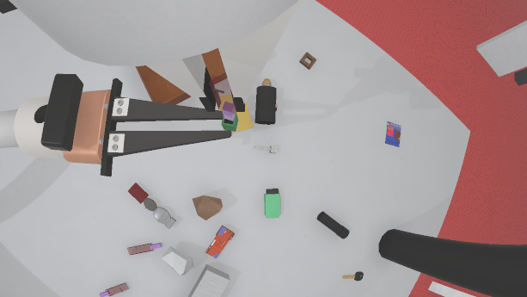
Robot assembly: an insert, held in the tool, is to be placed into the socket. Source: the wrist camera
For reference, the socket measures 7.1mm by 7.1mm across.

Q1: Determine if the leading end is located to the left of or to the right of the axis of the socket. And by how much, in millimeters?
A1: 1.7 mm right

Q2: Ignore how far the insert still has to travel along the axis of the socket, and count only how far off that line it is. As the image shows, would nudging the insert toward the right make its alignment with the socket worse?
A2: Yes

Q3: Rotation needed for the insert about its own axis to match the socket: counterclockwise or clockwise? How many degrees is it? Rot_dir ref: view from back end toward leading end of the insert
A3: Unclear from this view: probably between 5° clockwise and 24° counterclockwise. A closer look or another angle would help.

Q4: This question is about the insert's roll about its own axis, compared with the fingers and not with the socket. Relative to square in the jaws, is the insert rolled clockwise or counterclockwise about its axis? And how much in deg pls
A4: Hard to tell from this view: probably between 41° clockwise and 12° clockwise. I'd look again from closer, or from another side.

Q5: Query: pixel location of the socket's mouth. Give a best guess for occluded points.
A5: [229, 119]

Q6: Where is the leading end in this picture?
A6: [230, 115]

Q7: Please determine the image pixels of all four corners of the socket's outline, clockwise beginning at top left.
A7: [225, 114], [234, 115], [232, 124], [223, 122]

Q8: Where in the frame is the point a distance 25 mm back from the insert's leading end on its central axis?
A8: [227, 104]

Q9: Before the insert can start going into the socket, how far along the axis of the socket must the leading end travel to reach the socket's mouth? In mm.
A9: Hard to tell at this size: roughly 0 to 15 mm. A closer look would help.

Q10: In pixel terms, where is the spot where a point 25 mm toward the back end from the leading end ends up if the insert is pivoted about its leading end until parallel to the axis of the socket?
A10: [226, 104]

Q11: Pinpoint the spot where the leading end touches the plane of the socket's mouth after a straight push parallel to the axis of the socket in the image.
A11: [231, 119]

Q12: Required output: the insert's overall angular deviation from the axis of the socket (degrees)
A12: 1
